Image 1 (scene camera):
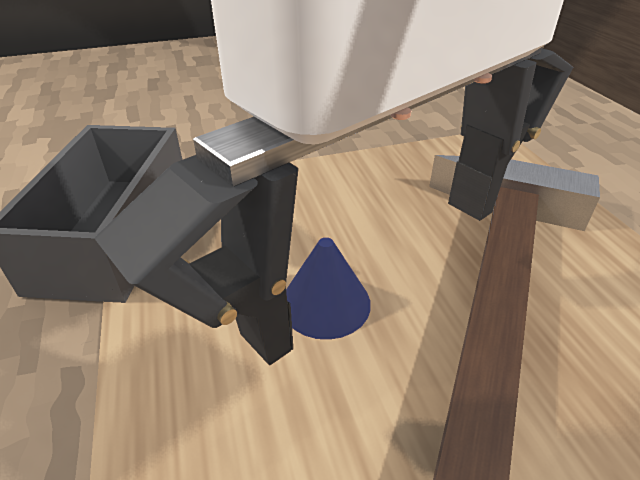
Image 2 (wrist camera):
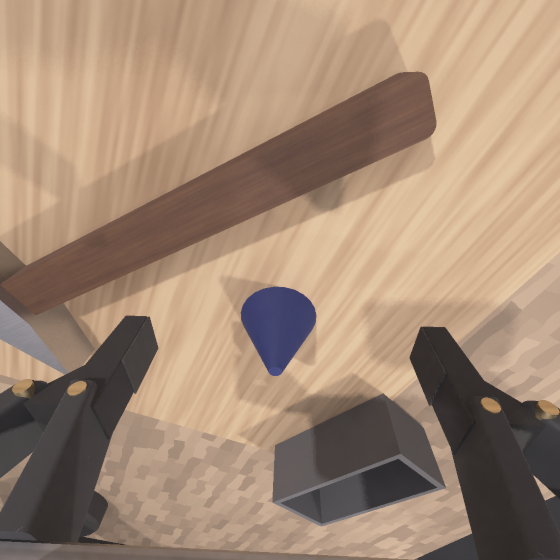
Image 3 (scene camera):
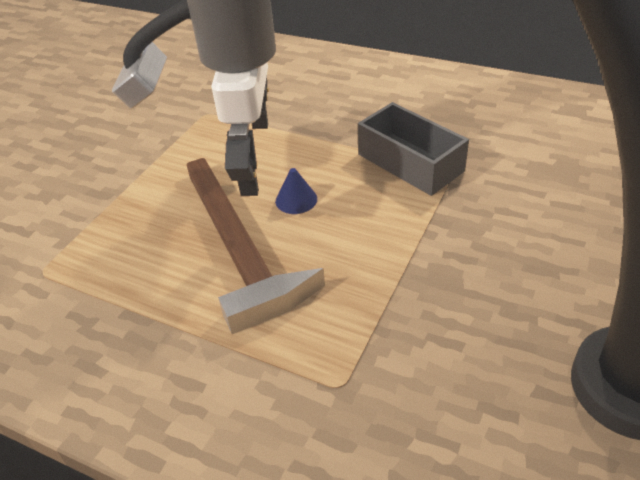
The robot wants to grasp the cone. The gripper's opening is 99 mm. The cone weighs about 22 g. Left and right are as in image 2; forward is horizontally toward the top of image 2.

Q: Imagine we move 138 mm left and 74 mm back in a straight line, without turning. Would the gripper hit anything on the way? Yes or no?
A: No
